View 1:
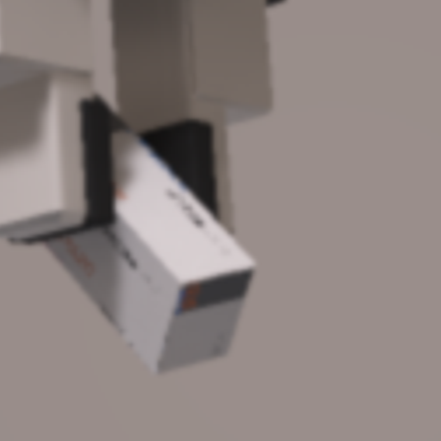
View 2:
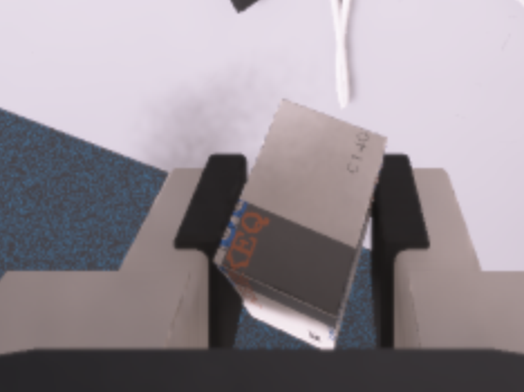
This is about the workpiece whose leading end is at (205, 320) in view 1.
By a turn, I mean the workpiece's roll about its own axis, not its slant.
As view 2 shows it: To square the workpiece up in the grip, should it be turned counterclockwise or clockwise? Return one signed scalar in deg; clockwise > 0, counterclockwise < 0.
-20

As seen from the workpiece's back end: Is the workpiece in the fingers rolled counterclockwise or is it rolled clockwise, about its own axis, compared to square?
Clockwise

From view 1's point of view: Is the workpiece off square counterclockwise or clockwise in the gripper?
Counterclockwise

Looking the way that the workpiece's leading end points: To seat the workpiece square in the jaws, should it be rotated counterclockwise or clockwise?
Counterclockwise
